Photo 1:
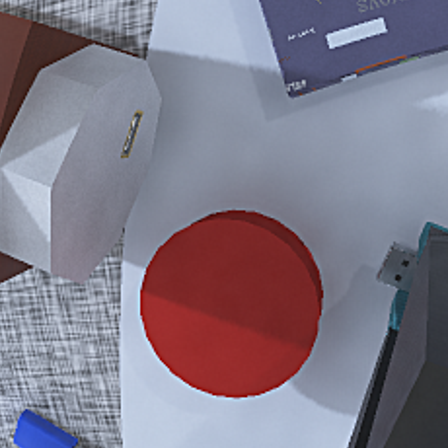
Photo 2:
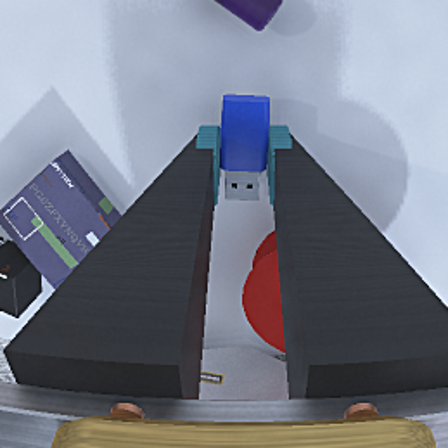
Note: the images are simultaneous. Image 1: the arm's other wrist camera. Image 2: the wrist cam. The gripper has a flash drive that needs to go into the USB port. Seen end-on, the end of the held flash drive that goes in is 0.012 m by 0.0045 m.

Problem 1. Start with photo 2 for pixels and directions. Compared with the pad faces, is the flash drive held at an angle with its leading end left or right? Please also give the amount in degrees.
Left, 3°
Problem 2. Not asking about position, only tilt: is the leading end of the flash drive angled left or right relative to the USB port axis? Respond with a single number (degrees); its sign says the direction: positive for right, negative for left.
-2
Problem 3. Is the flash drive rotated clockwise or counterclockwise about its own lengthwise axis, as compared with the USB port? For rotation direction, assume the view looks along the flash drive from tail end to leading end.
Counterclockwise
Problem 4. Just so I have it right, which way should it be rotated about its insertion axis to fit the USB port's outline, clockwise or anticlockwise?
Clockwise
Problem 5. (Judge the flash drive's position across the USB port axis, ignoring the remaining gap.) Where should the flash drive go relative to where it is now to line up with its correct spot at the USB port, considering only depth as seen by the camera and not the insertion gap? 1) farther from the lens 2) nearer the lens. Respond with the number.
2
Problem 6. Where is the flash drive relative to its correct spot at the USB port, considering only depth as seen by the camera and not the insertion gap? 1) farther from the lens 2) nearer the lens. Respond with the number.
1
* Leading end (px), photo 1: [384, 260]
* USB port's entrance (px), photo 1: [132, 134]
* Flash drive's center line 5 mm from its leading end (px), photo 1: [399, 266]
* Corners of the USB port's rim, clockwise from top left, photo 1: [135, 113], [141, 113], [128, 154], [122, 155]
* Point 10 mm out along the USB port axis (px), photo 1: [162, 145]
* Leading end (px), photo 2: [241, 197]
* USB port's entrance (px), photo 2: [207, 377]
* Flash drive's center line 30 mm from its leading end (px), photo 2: [245, 117]
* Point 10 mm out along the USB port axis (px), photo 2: [206, 361]
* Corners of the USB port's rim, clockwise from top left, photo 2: [195, 371], [222, 376], [220, 383], [192, 378]
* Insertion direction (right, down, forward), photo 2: [-0.01, 0.94, 0.35]
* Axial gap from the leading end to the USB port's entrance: 82 mm
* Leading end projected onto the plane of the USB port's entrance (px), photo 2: [239, 363]
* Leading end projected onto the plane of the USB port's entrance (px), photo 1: [135, 169]
